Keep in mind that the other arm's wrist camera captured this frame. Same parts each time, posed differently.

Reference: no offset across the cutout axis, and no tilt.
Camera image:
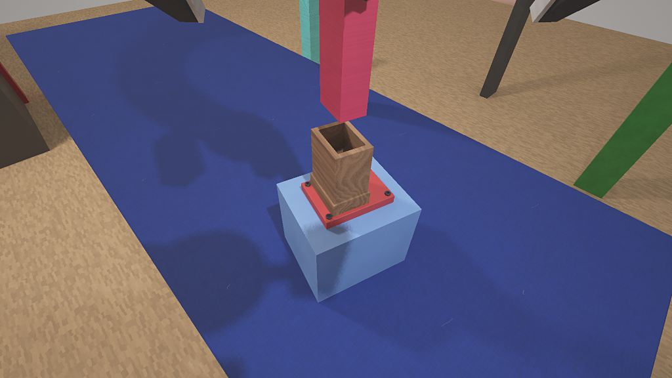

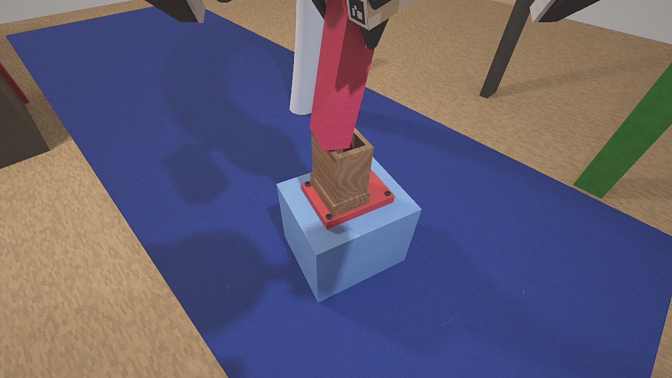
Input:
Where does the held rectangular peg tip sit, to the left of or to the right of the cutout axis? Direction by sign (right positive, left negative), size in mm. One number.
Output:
-11
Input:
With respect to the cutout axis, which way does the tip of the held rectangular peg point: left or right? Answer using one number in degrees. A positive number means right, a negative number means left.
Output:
-8.7
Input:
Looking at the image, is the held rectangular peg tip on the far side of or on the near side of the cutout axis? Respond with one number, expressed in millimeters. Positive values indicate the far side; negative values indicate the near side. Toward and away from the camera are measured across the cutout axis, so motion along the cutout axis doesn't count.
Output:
-6
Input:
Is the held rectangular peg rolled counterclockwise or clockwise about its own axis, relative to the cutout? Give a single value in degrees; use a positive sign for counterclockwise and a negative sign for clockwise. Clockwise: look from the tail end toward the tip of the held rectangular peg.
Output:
-6.2
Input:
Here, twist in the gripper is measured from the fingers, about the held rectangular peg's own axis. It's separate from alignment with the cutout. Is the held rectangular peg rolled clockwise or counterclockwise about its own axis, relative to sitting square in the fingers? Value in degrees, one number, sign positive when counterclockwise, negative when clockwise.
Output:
-16.1

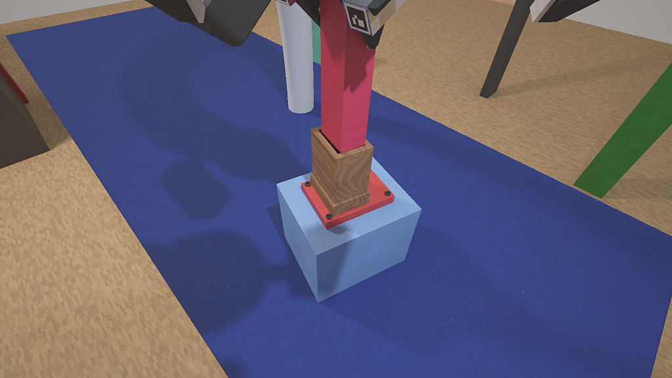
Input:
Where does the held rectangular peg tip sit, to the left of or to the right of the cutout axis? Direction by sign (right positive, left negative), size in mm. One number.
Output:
1
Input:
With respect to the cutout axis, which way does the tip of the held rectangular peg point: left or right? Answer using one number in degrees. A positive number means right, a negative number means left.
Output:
0.0
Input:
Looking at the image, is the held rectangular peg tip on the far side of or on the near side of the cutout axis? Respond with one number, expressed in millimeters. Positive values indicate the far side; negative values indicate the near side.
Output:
-2
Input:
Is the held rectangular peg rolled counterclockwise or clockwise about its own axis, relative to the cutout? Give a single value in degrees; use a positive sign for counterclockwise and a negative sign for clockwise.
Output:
1.7
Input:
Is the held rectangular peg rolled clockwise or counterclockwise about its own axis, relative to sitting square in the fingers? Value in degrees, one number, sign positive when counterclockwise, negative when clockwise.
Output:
-15.4

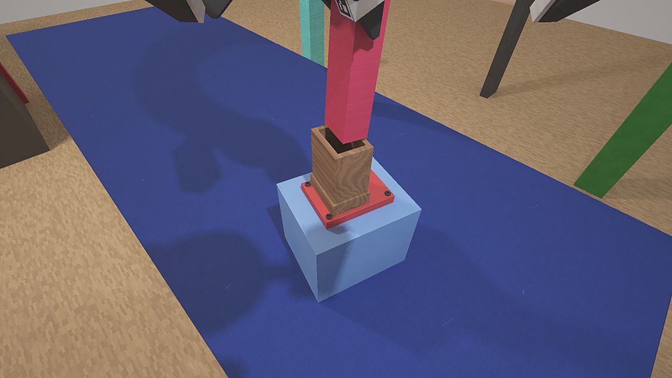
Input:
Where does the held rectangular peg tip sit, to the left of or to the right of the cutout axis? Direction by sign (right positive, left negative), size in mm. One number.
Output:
3
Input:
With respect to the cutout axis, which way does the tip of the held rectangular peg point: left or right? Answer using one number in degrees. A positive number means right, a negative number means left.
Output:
-2.7
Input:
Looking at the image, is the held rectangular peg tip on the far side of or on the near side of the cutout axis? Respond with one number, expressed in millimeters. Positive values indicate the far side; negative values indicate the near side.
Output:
5
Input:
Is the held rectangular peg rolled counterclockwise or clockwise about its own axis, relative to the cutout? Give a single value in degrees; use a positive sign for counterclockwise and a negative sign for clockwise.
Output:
0.0
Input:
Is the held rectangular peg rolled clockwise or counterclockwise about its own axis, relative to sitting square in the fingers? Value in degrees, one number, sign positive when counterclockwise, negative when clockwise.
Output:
0.1

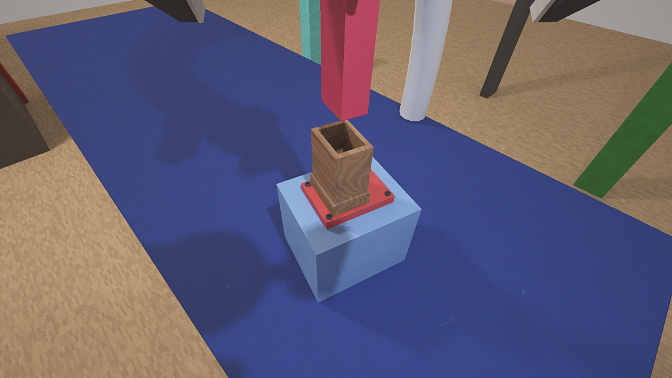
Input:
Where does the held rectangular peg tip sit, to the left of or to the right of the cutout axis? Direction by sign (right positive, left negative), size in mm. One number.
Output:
1
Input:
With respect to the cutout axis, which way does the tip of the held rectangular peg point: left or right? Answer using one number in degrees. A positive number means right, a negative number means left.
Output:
0.0
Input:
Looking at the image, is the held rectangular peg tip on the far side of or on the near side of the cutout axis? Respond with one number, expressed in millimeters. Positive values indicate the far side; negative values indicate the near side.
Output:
1
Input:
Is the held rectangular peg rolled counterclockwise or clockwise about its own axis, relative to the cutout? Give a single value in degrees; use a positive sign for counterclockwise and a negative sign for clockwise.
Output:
0.0

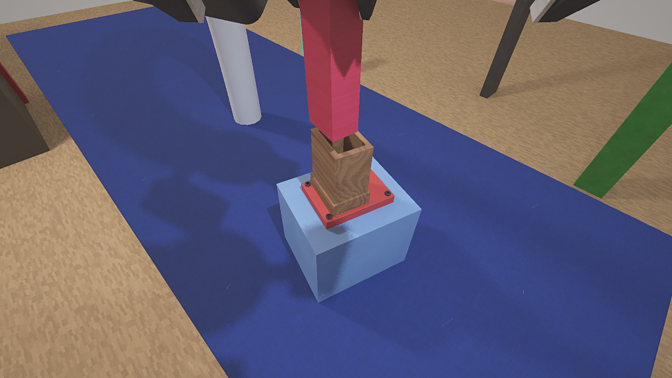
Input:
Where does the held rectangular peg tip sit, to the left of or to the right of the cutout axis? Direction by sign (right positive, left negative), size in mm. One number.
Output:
-7
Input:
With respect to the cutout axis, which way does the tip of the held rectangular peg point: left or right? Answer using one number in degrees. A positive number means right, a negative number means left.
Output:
1.9
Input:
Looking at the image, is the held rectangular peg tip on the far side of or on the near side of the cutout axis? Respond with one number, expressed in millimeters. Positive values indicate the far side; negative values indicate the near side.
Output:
-13
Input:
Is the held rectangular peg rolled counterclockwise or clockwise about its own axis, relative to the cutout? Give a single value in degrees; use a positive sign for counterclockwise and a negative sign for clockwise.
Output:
6.2

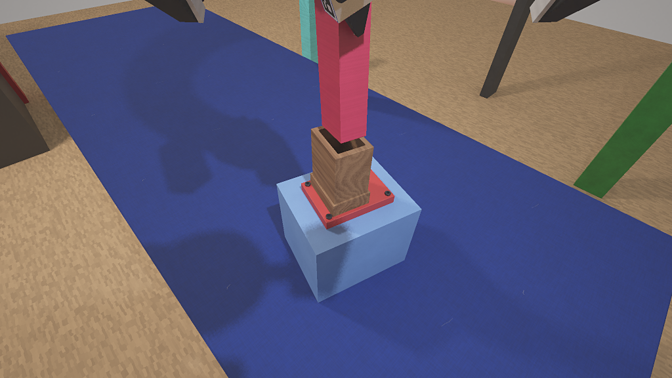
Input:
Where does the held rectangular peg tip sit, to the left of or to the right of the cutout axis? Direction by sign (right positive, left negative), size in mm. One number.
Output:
2
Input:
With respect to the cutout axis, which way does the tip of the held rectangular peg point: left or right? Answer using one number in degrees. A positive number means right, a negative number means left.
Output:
3.1
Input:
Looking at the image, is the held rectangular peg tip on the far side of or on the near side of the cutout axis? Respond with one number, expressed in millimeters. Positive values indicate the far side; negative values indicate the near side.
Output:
-3
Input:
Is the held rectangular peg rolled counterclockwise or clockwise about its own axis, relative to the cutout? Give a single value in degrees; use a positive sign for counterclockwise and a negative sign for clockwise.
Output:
0.0
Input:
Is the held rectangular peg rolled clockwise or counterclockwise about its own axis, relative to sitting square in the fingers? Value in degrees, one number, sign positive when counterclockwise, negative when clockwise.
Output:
0.0

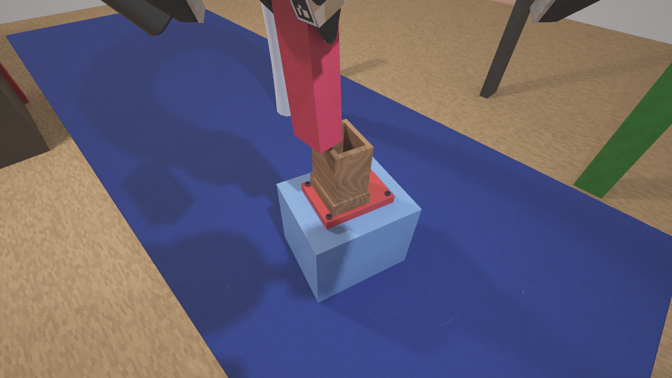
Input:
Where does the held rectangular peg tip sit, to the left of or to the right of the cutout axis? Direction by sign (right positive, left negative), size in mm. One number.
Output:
-20
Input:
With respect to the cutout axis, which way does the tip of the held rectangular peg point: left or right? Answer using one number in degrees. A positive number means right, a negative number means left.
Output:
3.6
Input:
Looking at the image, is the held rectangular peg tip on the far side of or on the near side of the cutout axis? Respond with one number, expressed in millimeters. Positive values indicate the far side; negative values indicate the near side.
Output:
-12
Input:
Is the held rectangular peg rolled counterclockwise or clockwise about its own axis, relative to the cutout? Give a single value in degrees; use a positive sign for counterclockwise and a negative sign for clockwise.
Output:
14.3
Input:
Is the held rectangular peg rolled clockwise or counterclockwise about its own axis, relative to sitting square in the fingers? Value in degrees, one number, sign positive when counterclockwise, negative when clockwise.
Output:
-1.7
